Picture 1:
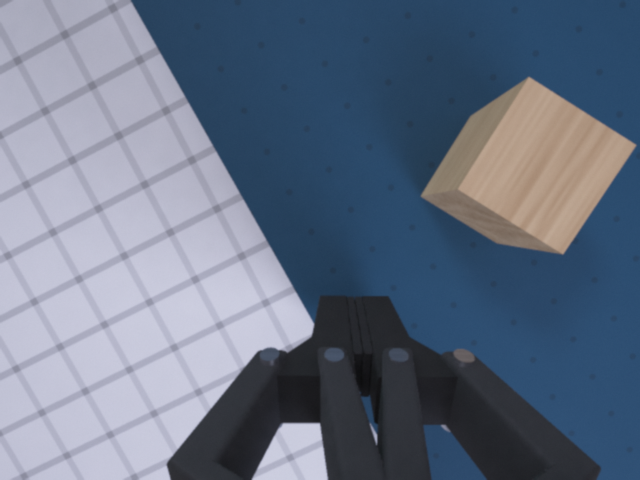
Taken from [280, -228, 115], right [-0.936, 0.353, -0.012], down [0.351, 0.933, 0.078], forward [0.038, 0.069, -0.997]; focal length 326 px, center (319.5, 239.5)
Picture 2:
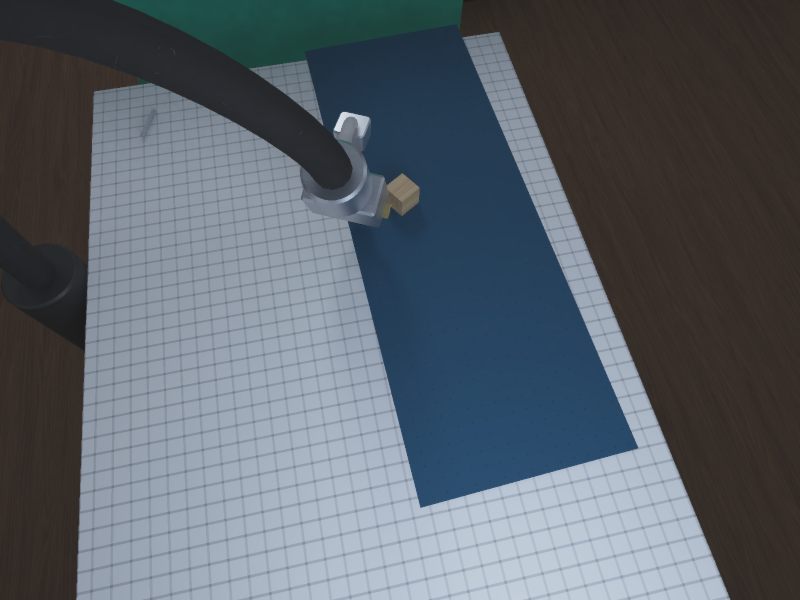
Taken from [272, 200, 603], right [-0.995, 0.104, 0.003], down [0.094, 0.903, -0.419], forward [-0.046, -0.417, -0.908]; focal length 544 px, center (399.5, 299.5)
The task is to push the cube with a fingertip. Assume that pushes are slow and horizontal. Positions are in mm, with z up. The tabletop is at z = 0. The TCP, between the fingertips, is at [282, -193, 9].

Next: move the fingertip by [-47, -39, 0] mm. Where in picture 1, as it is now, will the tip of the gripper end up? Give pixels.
[451, 151]

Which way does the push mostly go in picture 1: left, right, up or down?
up

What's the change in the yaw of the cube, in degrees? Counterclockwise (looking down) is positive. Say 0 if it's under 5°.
-38

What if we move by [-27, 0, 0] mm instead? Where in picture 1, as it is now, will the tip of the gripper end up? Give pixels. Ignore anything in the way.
[430, 287]

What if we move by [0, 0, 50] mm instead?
[379, 402]
